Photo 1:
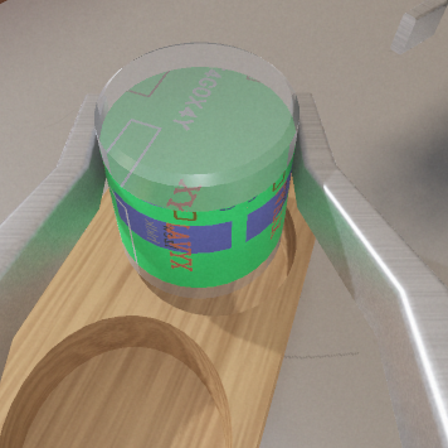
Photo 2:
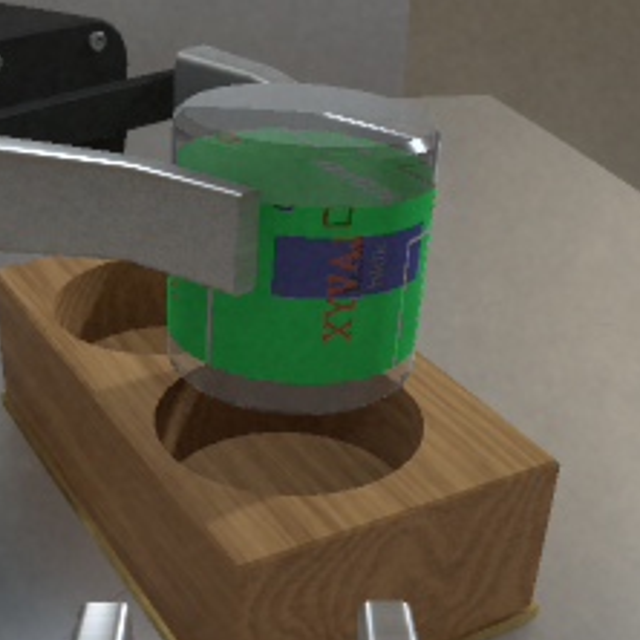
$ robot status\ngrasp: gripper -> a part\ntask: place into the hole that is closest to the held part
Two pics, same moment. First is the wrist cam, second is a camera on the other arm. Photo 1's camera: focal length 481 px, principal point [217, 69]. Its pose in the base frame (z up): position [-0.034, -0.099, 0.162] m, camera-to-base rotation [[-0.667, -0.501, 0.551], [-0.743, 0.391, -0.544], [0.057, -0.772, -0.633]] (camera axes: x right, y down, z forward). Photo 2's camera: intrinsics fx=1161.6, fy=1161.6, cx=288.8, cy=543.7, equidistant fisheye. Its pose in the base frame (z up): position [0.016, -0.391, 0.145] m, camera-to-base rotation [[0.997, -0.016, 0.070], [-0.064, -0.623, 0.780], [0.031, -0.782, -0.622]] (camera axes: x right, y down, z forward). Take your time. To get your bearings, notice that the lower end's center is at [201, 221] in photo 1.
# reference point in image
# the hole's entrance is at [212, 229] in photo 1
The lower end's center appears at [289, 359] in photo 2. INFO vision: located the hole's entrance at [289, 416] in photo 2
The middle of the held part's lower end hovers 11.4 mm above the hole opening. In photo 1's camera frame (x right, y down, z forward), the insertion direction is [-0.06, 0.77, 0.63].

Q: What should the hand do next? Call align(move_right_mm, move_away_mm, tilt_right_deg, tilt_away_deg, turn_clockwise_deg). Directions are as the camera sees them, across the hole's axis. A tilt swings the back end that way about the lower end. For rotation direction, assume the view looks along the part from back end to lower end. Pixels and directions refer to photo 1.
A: align(4.1, 4.2, 3, 0, 0)
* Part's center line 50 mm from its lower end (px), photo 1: [197, 116]
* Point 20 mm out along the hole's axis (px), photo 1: [215, 196]
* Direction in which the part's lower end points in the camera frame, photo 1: [0.00, 0.77, 0.63]
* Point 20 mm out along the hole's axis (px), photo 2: [292, 337]
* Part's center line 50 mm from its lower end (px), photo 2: [305, 144]
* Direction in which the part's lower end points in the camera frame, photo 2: [-0.07, 0.81, 0.58]
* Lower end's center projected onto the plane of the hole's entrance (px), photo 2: [287, 402]
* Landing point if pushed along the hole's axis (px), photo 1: [200, 239]
